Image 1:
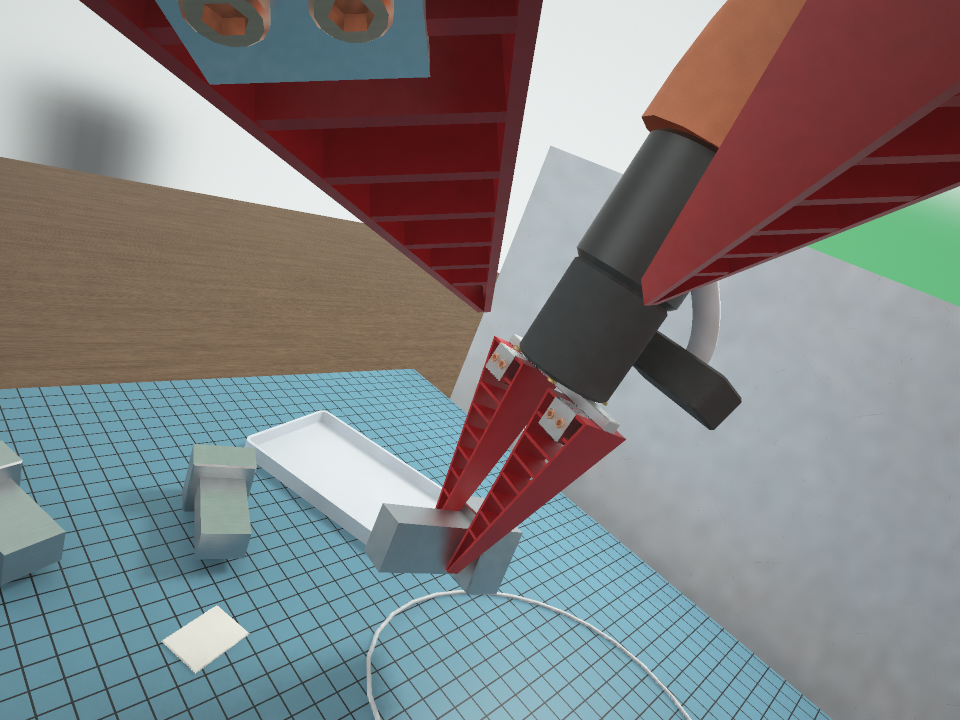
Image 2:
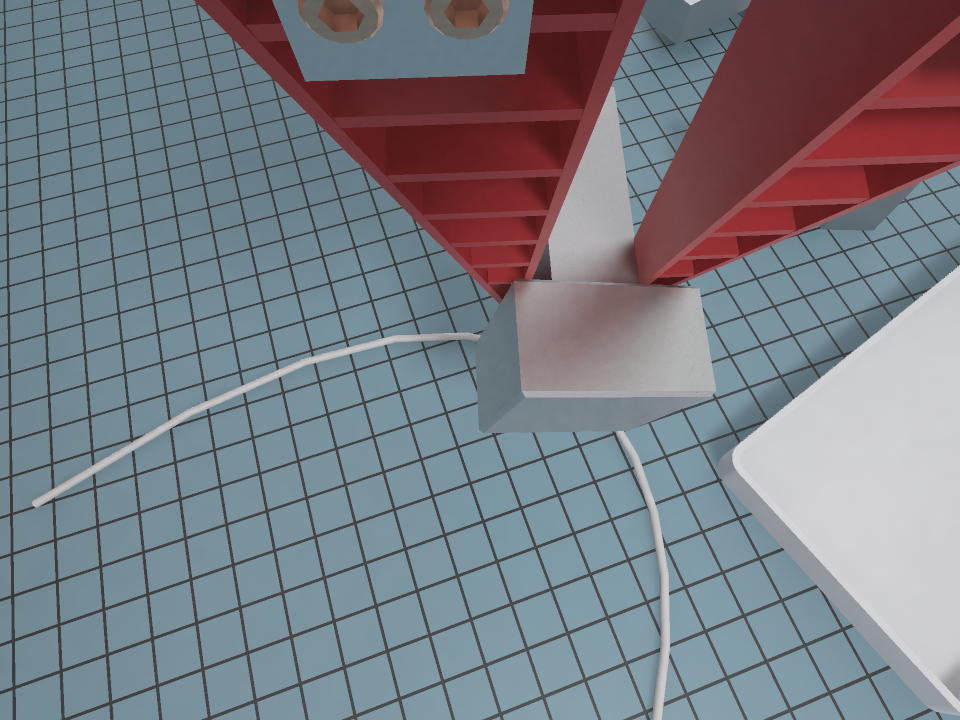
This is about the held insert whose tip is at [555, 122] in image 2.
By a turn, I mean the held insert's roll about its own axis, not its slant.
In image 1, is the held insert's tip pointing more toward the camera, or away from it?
toward
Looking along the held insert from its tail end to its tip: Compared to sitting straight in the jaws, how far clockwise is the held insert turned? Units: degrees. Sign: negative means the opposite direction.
11.0
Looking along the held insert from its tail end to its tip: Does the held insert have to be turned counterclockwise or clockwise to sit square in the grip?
counterclockwise
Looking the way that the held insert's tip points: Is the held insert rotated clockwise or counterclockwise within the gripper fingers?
clockwise
